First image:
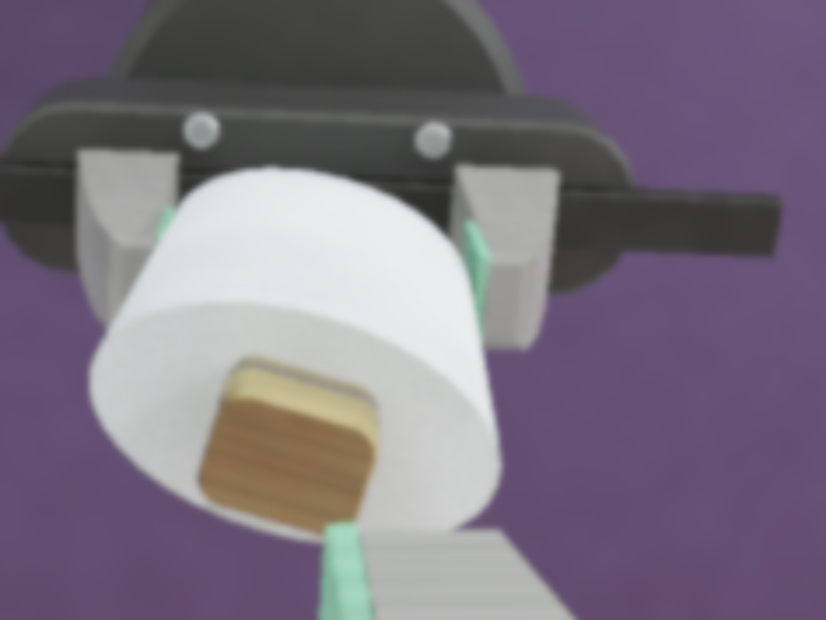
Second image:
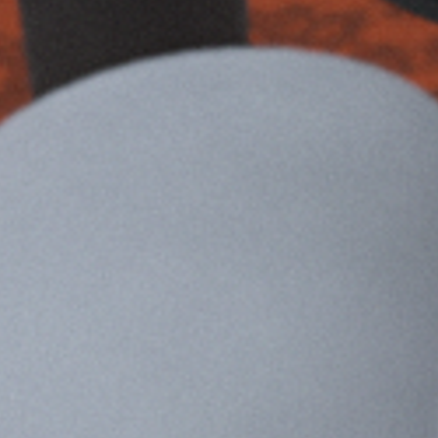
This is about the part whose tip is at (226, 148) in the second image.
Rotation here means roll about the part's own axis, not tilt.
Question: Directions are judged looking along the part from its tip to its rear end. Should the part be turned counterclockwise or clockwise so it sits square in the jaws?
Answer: Counterclockwise

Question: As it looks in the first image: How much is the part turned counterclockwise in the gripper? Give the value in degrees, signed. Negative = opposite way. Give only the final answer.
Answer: -13
